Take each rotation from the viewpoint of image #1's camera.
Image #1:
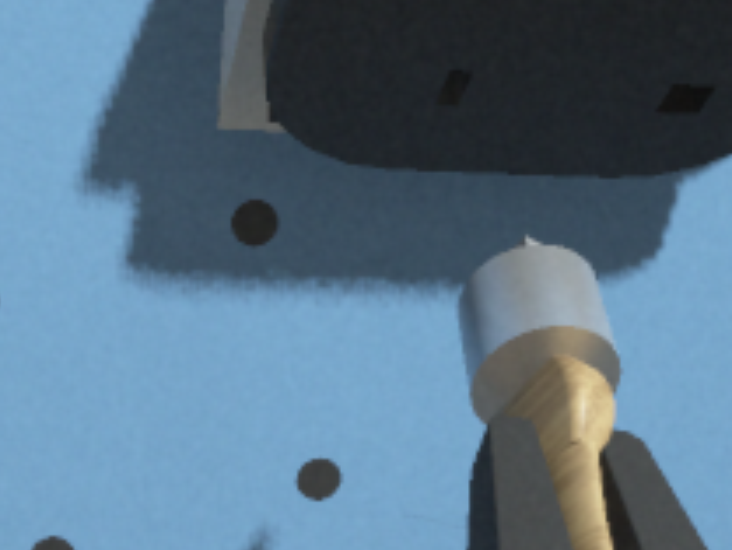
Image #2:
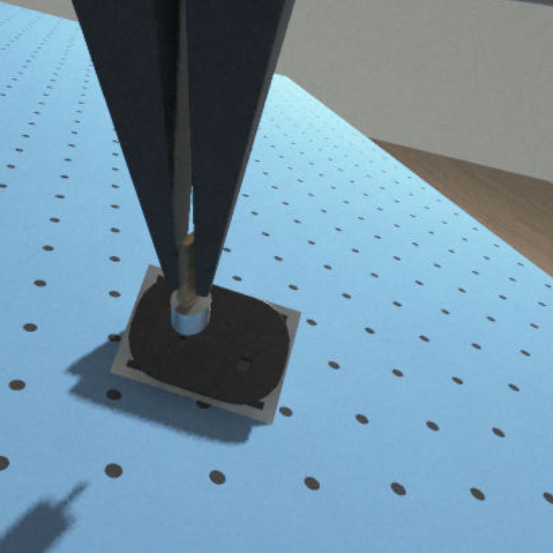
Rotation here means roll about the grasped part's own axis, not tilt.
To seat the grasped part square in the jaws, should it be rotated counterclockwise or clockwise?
Counterclockwise
